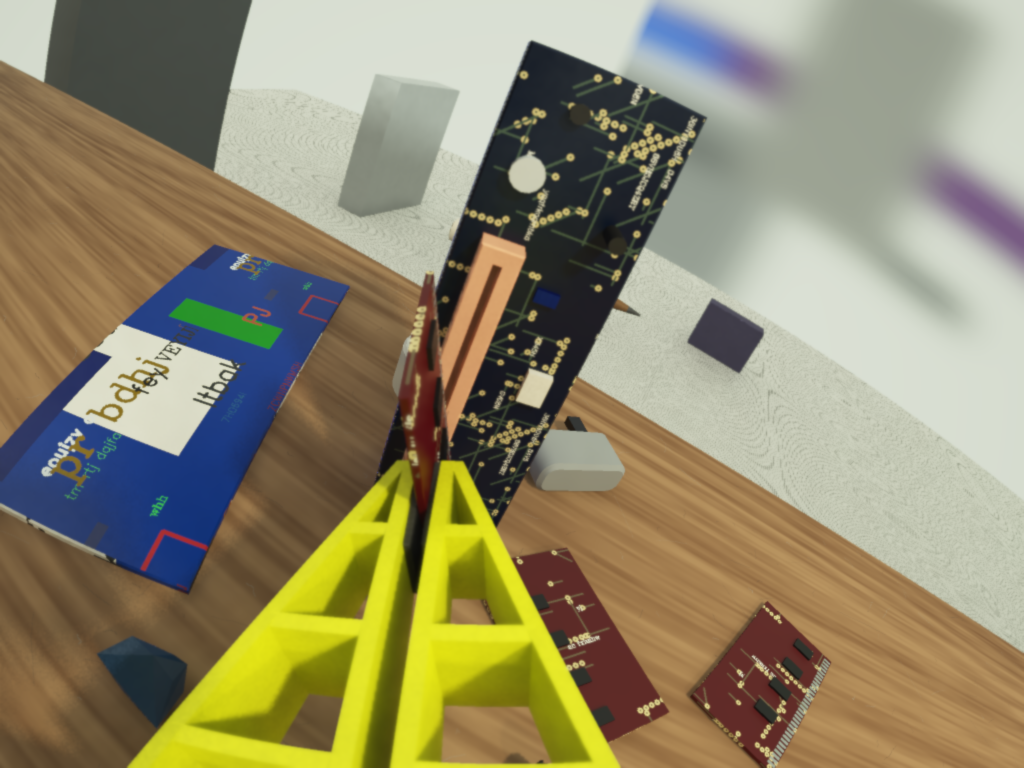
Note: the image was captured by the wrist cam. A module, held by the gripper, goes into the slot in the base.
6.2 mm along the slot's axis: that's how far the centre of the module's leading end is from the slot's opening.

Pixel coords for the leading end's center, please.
(442, 401)
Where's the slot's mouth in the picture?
(449, 389)
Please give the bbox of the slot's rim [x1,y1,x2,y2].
[411, 267, 501, 483]
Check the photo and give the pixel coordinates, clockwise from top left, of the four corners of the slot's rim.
(491, 267), (501, 270), (418, 483), (411, 481)
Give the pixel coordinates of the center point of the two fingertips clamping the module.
(432, 487)
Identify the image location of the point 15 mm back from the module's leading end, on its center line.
(437, 445)
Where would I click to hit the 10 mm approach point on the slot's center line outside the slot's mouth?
(445, 413)
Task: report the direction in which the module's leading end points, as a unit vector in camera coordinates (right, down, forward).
[-0.02, -0.62, 0.79]
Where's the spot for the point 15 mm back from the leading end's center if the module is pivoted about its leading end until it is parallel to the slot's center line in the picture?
(434, 441)
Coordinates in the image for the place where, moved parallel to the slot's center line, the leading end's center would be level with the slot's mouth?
(444, 386)
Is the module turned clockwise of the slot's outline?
No.
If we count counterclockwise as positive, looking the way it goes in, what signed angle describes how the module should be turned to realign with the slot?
-21°
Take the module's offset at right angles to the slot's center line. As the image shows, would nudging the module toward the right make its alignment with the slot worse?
No
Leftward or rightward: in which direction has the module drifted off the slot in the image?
Leftward
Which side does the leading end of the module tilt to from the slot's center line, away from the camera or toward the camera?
toward
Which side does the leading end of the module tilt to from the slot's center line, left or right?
left
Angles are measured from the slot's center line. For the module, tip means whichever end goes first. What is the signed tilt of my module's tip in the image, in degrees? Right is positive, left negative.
-3°
